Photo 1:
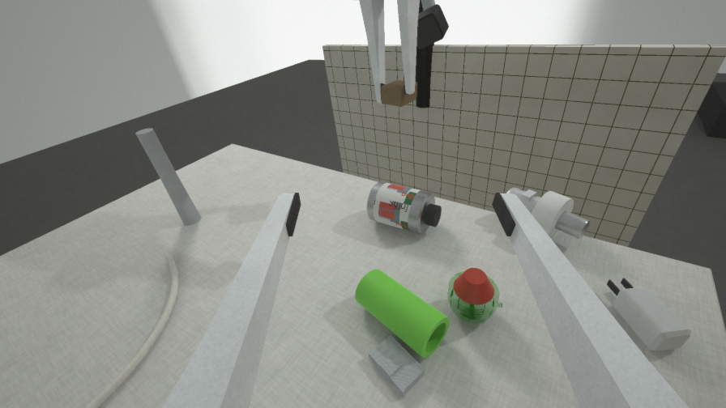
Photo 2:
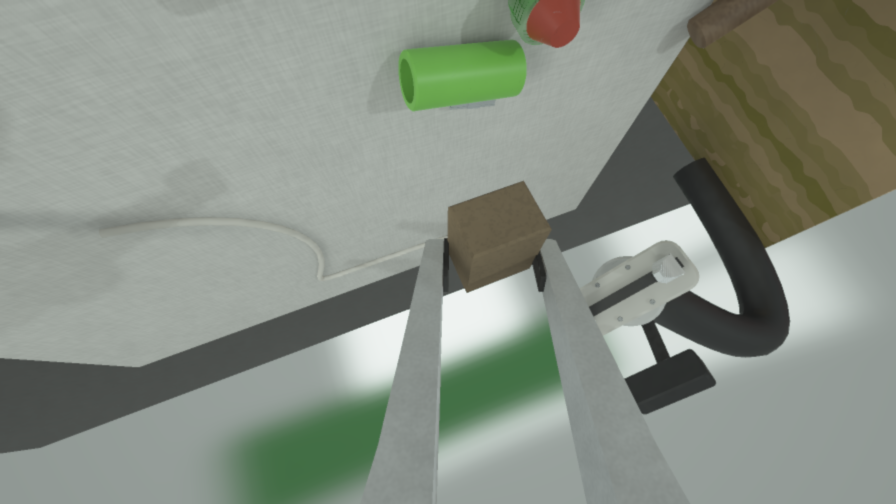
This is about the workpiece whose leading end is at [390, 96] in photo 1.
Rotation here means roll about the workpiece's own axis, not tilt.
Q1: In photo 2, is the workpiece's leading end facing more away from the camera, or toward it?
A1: Away
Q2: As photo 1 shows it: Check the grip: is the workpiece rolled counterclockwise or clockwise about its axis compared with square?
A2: Clockwise
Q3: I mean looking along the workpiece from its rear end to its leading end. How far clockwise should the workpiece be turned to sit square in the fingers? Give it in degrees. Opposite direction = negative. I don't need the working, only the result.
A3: 23
